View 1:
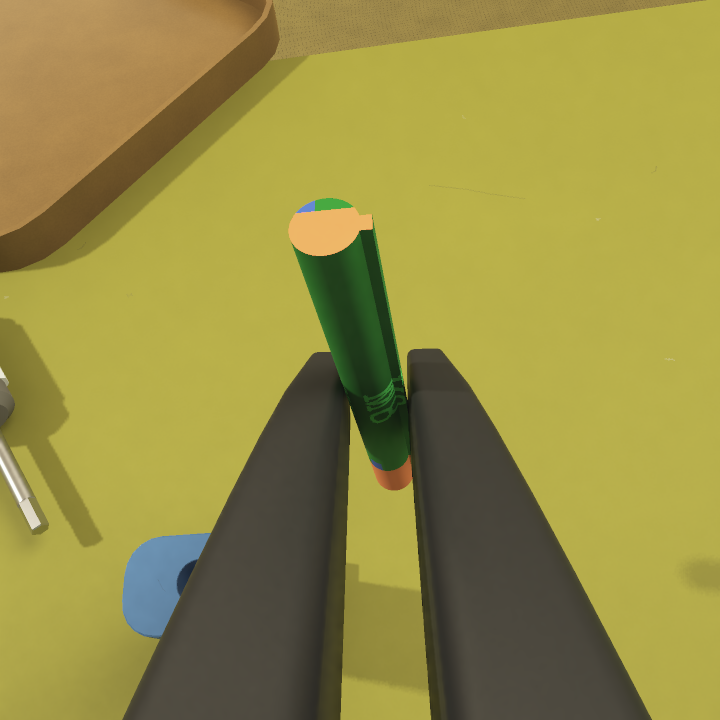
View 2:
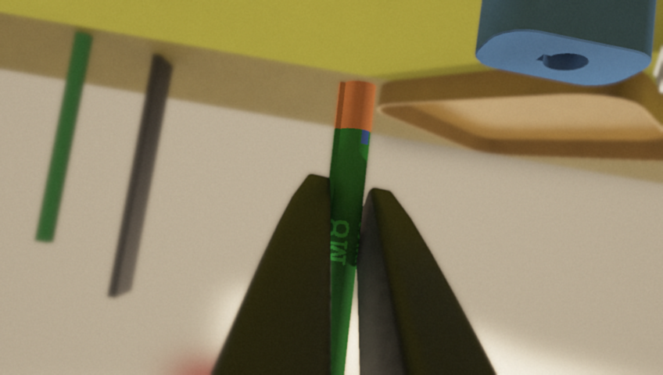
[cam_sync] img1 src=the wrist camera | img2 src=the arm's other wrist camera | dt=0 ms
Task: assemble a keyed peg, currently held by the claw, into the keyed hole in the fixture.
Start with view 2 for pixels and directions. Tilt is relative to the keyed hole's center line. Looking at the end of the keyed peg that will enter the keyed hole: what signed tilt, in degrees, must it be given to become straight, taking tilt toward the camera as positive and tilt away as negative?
-5°

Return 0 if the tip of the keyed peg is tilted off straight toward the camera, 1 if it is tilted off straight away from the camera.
0

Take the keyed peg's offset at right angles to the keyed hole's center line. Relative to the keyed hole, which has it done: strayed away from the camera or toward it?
away

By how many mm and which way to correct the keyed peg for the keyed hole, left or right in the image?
44.1 mm right

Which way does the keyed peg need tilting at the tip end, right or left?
Right

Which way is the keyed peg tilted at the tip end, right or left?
Left
